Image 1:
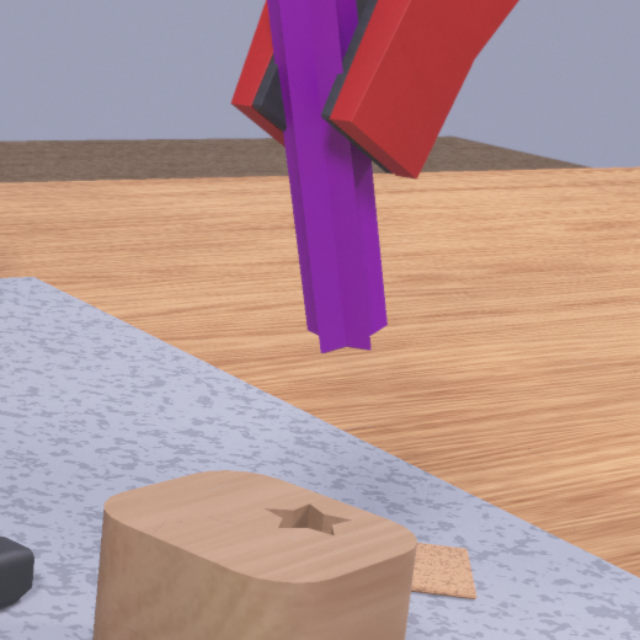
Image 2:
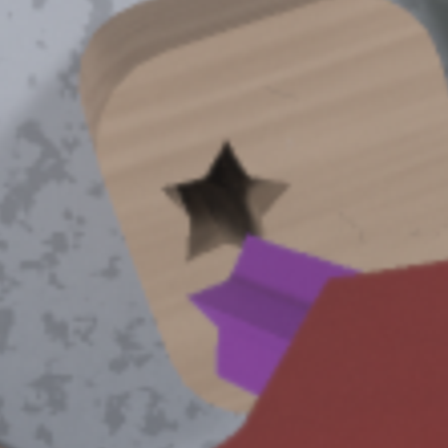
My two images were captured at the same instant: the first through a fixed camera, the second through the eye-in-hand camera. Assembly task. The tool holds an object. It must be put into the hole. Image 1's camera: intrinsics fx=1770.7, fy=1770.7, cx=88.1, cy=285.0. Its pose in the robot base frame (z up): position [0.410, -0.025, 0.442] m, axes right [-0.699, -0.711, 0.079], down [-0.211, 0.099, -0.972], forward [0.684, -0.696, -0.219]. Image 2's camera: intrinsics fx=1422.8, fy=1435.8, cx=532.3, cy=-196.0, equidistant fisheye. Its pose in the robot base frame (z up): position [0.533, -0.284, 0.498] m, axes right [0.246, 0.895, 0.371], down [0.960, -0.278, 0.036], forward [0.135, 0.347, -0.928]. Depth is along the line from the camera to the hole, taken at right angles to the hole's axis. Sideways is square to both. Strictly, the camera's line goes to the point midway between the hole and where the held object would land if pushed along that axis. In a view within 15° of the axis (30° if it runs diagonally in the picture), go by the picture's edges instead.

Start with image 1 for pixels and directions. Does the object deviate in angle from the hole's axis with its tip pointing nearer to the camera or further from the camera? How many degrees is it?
Further, 17°
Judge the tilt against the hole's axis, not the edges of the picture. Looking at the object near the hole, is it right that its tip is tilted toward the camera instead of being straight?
No
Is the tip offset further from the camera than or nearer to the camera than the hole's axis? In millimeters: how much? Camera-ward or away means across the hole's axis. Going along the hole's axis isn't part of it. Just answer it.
Further, 1.8 mm
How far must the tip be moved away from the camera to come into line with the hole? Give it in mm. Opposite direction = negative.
-1.8
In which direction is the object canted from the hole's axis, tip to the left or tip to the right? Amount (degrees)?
Right, 11°
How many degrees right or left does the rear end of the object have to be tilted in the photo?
11° right.
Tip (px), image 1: (347, 337)
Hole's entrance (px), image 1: (307, 519)
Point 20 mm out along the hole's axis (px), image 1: (319, 413)
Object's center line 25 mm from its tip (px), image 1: (333, 211)
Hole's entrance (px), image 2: (226, 206)
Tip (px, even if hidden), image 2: (248, 307)
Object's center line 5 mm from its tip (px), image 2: (274, 318)
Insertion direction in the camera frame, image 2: [-0.37, -0.04, 0.93]
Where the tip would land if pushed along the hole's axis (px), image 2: (195, 204)
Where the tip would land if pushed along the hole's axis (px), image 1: (326, 518)
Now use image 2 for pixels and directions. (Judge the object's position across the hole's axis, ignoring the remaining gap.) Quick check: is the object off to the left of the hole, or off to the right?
It's off to the left.
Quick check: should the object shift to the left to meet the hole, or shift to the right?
It should shift to the right.
